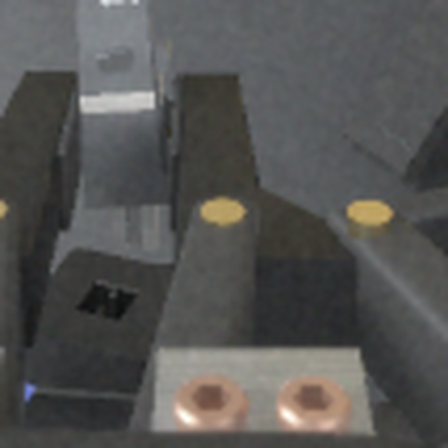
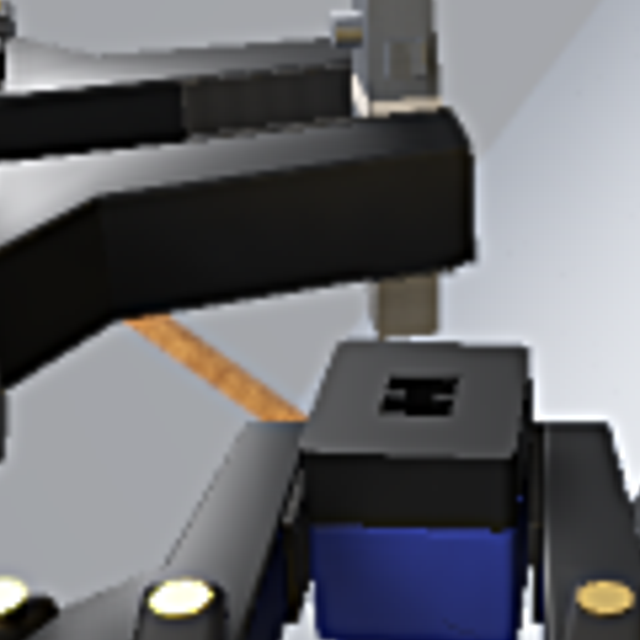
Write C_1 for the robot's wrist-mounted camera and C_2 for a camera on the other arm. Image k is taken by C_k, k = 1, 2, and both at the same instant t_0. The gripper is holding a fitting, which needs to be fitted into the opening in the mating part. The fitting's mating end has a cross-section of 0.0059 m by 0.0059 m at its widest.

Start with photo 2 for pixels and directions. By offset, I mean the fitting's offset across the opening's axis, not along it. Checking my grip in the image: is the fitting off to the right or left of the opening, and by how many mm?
Left, 1.3 mm
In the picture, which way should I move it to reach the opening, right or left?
right
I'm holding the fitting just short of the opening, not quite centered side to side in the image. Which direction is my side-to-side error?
Leftward.
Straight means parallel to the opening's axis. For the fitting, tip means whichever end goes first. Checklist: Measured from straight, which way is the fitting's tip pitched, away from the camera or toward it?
The tip is pitched 4.5° toward the camera.
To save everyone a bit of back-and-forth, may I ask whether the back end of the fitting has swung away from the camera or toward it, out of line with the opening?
Away
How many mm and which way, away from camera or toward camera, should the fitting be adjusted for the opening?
4.9 mm away from the camera.
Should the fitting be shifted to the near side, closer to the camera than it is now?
No
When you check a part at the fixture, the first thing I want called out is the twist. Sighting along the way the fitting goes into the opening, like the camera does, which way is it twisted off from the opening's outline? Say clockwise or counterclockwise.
counterclockwise
